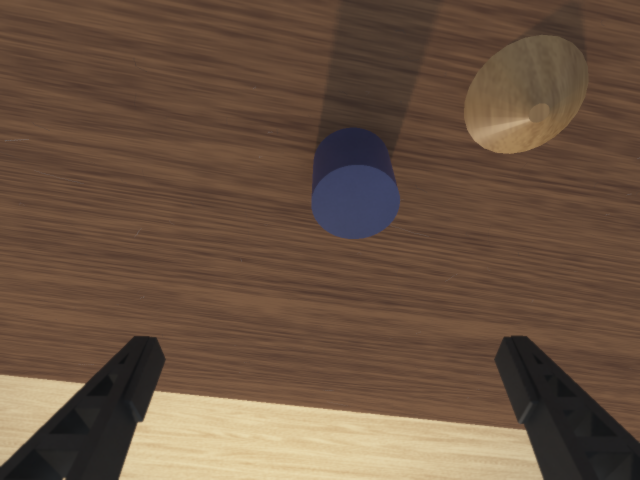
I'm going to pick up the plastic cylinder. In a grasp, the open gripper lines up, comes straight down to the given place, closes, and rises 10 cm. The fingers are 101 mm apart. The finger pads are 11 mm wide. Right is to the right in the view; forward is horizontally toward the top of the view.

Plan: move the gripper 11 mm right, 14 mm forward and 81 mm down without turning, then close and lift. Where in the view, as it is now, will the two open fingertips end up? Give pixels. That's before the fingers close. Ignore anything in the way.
[237, 175] and [469, 173]

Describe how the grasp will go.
It's held firmly, and lifts cleanly.

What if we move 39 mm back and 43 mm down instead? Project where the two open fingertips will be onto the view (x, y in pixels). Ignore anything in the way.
[213, 321] and [441, 321]

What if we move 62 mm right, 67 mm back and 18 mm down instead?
[352, 409] and [585, 409]
